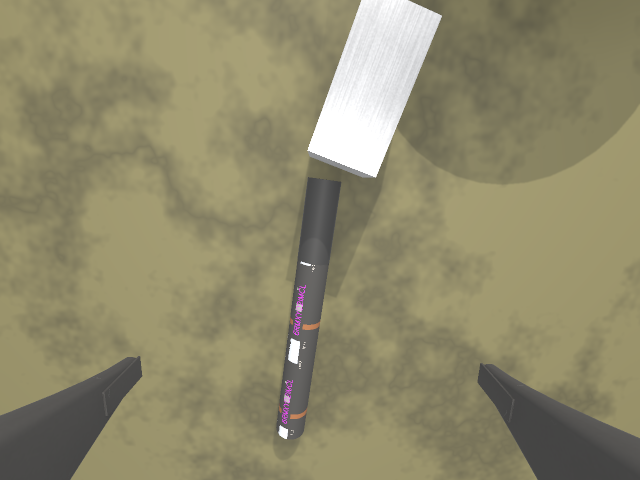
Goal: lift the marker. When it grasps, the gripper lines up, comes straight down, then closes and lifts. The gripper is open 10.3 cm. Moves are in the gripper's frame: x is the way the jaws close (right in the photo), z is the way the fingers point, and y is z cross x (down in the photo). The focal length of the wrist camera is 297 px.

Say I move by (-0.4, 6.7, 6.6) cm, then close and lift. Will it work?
Yes

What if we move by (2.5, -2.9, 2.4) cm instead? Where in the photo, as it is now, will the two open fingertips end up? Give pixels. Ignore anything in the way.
(241, 256) and (522, 263)

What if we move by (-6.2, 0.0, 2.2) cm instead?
(6, 326) and (283, 332)

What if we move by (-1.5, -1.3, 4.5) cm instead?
(164, 276) and (396, 281)
